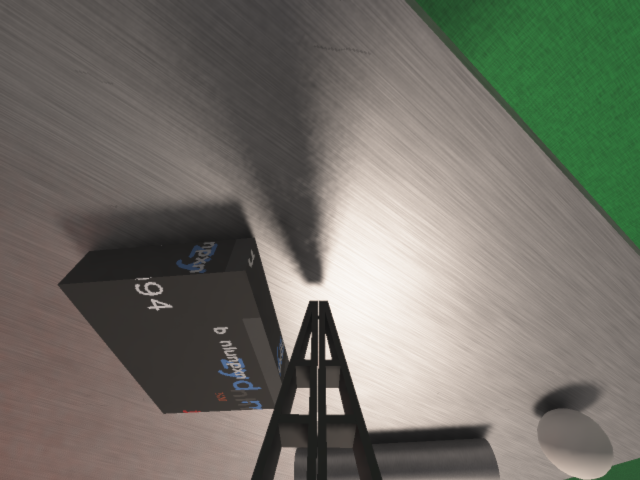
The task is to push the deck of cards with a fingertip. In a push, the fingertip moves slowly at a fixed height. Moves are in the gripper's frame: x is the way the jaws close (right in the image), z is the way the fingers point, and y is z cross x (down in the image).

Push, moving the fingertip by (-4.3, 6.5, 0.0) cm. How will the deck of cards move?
It slides, and turns clockwise by about 30° (seen from above).
